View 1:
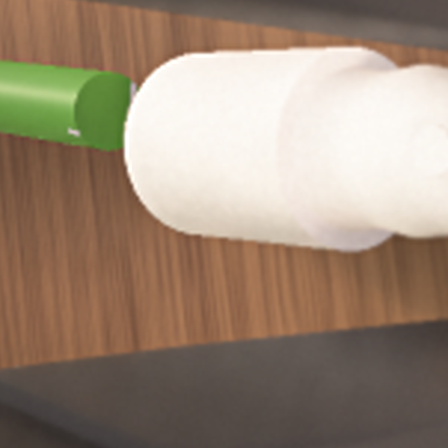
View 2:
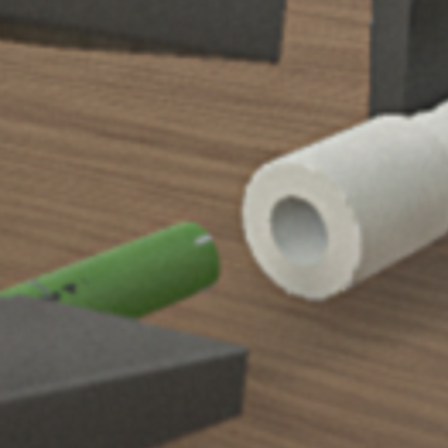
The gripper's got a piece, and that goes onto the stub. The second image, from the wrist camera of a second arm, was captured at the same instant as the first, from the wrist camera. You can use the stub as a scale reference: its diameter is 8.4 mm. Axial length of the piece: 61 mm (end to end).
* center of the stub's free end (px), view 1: (110, 111)
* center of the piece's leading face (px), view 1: (203, 144)
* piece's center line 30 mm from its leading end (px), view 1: (417, 151)
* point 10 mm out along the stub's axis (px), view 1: (164, 119)
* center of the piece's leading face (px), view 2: (298, 230)
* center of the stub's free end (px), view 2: (195, 256)
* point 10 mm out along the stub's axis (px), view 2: (254, 231)
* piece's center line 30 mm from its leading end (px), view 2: (431, 166)
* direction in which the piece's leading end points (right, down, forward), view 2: [-0.73, 0.28, -0.63]
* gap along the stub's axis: 15.7 mm
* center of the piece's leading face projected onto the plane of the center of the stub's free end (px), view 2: (207, 268)
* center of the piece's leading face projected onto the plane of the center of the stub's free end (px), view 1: (116, 130)
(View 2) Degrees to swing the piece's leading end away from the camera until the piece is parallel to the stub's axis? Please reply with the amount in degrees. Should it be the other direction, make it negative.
3.7
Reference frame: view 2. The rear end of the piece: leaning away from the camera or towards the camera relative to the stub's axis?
away
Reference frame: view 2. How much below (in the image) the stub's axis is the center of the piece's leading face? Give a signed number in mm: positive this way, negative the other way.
1.9
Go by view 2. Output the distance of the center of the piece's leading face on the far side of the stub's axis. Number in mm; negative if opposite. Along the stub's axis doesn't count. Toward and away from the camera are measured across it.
-1.2
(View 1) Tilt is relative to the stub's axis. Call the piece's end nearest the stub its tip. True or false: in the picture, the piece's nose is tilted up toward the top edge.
False
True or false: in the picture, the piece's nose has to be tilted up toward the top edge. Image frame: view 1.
True
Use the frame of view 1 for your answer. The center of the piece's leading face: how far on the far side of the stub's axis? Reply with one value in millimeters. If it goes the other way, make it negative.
1.1
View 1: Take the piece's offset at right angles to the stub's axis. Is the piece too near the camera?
No
